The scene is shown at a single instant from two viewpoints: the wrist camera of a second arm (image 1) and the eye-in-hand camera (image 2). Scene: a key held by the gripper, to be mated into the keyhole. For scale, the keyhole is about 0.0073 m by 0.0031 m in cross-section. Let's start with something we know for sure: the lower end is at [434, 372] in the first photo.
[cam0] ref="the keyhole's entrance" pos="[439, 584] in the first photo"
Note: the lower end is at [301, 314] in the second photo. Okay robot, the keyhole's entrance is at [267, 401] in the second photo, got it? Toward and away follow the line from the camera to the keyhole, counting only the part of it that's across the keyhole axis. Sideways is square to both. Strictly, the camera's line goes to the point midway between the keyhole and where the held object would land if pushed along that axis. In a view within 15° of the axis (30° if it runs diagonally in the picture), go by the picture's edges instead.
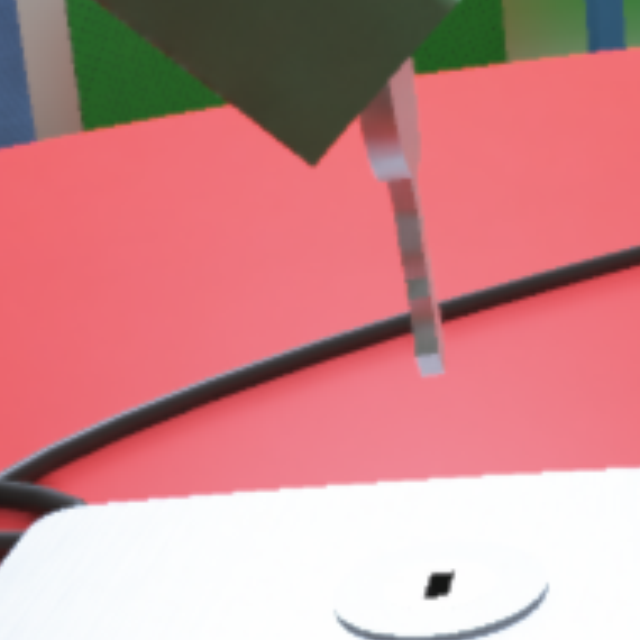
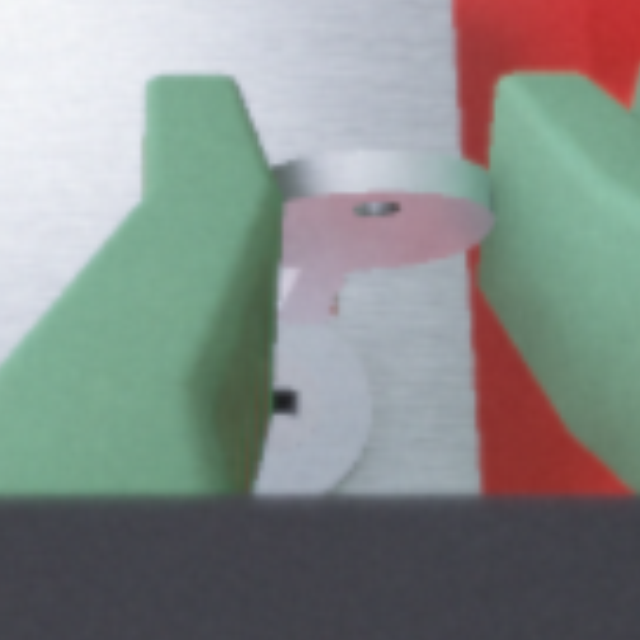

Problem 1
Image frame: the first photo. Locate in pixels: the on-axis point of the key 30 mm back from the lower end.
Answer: [387, 93]
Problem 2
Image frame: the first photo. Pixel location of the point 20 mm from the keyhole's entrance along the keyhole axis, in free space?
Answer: [418, 416]
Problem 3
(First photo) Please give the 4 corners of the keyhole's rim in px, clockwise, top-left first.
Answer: [429, 571], [456, 570], [449, 598], [421, 600]
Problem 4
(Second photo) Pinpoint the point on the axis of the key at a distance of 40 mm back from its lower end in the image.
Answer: [378, 183]
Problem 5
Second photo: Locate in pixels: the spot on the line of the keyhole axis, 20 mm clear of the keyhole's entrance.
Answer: [293, 348]
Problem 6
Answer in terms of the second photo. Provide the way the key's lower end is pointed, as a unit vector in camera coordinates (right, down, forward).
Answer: [0.00, 0.36, 0.93]
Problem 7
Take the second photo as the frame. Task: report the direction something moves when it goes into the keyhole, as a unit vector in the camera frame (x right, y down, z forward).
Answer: [0.00, 0.41, 0.91]
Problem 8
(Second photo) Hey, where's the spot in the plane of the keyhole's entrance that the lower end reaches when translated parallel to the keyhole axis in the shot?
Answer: [269, 383]
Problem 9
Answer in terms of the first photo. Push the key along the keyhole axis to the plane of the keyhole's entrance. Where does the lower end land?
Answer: [458, 584]
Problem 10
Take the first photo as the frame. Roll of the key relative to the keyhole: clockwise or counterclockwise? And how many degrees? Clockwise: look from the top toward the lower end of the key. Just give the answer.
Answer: counterclockwise, 3 degrees
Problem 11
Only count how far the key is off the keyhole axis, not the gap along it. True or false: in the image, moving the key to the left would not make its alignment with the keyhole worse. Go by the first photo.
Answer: True
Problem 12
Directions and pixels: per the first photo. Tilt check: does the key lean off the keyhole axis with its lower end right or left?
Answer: right
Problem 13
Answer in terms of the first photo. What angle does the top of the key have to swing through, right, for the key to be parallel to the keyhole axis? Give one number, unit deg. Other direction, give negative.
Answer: 3
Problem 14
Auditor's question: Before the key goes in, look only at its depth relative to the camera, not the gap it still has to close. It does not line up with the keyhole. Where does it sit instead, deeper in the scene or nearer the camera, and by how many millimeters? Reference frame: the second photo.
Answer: Deeper in the scene, 2 mm
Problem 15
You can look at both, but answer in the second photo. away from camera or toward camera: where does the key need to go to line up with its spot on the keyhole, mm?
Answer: toward camera, 2 mm
